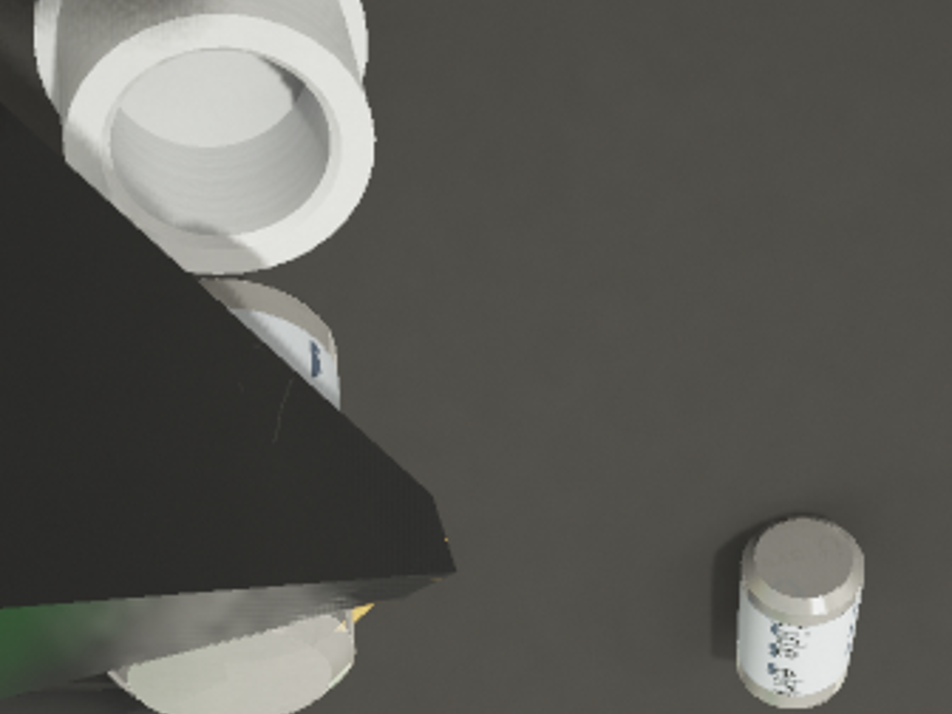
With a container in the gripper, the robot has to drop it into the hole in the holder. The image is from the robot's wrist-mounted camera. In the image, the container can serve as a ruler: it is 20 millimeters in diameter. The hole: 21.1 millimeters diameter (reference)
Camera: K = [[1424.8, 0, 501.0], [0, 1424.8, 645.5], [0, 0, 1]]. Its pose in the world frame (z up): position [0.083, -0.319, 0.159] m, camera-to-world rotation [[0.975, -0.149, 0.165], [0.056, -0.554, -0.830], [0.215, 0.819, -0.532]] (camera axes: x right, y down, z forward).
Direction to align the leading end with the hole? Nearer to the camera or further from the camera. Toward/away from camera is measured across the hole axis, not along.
nearer
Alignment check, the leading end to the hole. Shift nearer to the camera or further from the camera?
nearer
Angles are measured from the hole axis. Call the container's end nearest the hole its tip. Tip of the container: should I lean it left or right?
Left.
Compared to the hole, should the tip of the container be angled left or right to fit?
Left.
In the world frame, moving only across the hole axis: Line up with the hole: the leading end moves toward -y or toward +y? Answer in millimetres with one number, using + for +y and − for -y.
4.9
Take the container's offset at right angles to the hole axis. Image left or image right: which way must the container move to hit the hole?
Image right
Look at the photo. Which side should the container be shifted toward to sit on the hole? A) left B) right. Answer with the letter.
B
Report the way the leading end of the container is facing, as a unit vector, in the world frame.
[0.11, 0.07, -0.99]
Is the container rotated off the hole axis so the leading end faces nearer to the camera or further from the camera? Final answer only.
nearer
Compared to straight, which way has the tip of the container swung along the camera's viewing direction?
Toward the camera
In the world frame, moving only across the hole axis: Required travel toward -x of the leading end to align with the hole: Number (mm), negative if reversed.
-2.5
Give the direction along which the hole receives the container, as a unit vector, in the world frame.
[0.00, 0.00, -1.00]
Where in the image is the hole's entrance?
[223, 155]
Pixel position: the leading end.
[225, 340]
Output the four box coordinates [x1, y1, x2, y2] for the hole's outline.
[111, 57, 332, 241]
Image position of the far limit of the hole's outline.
[237, 241]
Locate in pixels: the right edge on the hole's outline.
[331, 143]
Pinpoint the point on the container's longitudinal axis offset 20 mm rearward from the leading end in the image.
[228, 520]
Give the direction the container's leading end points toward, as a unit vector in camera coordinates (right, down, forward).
[-0.10, -0.87, 0.48]
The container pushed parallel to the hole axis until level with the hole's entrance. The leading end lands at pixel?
[203, 199]
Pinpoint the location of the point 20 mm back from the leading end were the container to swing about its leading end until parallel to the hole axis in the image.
[252, 508]
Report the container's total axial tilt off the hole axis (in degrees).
7.5
